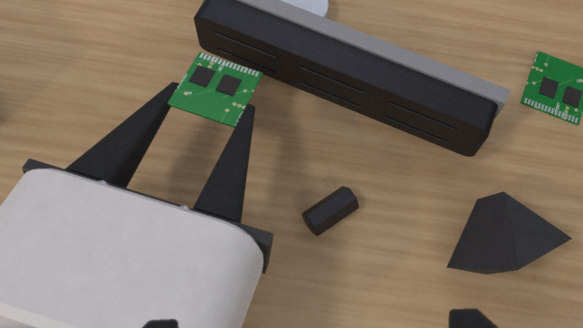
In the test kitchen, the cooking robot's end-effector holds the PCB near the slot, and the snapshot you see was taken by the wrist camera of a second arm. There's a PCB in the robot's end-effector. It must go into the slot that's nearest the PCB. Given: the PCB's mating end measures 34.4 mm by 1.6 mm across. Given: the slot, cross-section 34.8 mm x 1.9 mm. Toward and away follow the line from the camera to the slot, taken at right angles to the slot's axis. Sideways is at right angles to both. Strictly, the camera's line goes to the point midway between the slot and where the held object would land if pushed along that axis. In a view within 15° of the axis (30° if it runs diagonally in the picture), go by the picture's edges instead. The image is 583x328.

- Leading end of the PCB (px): x=231, y=63
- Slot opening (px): x=245, y=44
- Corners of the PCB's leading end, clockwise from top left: x=199, y=51, x=263, y=72, x=262, y=74, x=199, y=53
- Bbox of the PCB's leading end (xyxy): [199, 51, 263, 74]
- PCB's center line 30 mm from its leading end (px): x=207, y=104
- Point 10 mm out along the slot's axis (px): x=236, y=59
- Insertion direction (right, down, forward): [0.39, -0.82, 0.41]
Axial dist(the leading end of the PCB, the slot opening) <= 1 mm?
No
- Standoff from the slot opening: 13.0 mm
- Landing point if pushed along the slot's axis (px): x=242, y=43
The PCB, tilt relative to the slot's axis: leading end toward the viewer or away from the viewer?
Away
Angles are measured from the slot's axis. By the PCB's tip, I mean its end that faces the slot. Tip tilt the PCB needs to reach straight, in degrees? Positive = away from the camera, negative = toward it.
-16°
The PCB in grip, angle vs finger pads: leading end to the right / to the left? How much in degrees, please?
Right, 2°
